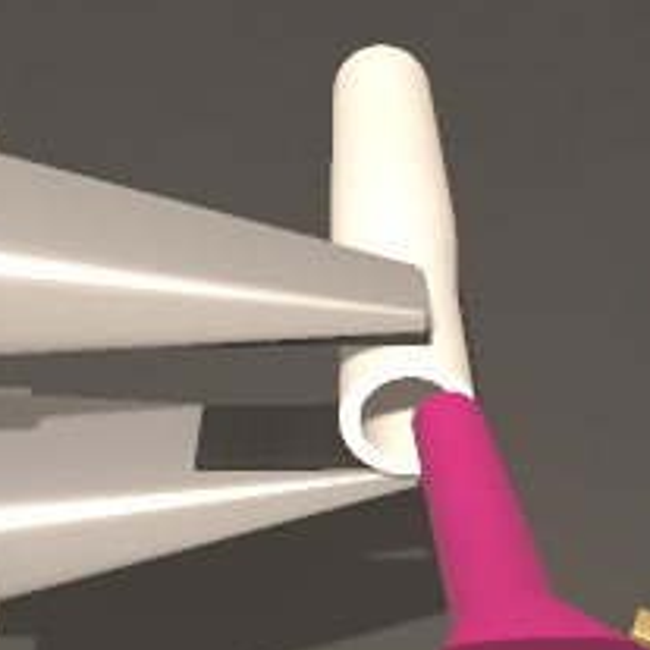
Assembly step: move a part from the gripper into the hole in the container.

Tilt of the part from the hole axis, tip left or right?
left
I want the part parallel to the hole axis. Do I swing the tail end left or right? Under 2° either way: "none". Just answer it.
left
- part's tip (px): (446, 420)
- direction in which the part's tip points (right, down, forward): [-0.16, -0.51, 0.84]
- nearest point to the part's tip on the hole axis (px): (408, 421)
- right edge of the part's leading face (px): (481, 415)
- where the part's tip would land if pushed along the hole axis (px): (446, 418)
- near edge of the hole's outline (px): (403, 377)
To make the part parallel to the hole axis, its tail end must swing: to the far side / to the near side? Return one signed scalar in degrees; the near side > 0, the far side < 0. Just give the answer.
+0.7
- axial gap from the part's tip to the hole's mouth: 0.6 mm
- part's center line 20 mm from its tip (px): (471, 504)
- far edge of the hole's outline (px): (413, 458)
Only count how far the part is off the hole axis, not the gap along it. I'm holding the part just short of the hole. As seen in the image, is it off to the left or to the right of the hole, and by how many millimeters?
To the right, 5.5 mm
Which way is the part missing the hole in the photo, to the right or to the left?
It's missing it to the right.
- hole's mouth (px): (408, 418)
